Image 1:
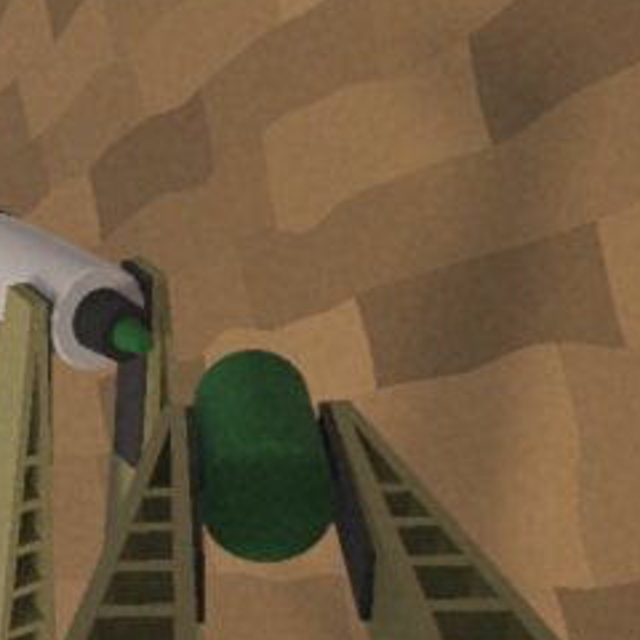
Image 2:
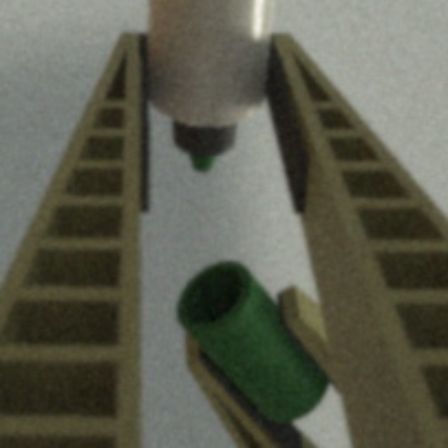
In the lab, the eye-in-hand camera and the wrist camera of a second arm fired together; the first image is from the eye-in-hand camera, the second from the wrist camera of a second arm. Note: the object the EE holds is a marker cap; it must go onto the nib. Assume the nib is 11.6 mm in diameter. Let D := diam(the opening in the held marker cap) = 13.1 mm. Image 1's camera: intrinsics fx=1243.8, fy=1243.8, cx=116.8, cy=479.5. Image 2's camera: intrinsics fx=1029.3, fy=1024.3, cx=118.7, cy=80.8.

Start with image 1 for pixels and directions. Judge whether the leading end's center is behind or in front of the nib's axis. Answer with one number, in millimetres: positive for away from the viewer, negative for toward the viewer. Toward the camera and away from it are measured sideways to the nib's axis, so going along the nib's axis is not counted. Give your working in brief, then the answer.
Image 1: leading end at (251, 402), nib at (146, 344)
Image 2: leading end at (212, 295), nib at (202, 166)
Let g be the gap along the axis, d the offset away from image 1's camera, and s the offset downward in image 1
s ≈ 0.2 mm
In image 1 it looks 17.5 mm out along the axis: 0.63 g + 0.78 d = 17.5
In image 2 it looks 3.3 mm across the axis (right is positive): -0.75 d + 0.66 s = 3.3
Solving: g = 33.0 mm, d = -4.2 mm
So: -4.2

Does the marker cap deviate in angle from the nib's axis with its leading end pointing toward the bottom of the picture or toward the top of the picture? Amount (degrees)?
18 deg up

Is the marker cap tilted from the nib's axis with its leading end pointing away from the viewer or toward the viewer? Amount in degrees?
29 deg away
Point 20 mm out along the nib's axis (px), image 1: (216, 382)
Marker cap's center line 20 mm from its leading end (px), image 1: (261, 462)
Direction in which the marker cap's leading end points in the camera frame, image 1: [0.03, -0.44, 0.90]
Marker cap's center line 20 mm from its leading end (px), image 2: (264, 353)
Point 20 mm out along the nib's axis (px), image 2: (197, 252)
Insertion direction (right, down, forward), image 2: [0.00, -0.84, -0.55]
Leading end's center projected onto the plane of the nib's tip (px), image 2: (221, 157)
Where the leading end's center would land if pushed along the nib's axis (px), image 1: (128, 335)

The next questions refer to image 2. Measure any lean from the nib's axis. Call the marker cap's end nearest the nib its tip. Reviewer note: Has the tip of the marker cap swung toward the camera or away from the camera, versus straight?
The tip has swung 6° toward the camera.

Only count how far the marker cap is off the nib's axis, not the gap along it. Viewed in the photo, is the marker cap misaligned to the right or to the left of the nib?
Right

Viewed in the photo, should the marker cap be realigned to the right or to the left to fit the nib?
Left
